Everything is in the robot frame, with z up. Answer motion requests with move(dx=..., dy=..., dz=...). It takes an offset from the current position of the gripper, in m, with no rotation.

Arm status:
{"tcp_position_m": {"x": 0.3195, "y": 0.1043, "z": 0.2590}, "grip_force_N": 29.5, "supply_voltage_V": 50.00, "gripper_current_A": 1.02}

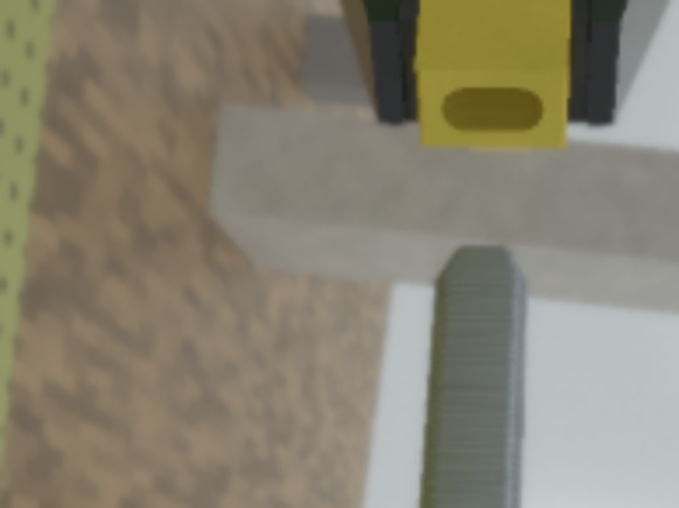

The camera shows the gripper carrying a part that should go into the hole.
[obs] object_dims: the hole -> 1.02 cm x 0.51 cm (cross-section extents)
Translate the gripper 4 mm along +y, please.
move(dx=0.0000, dy=0.0040, dz=0.0000)
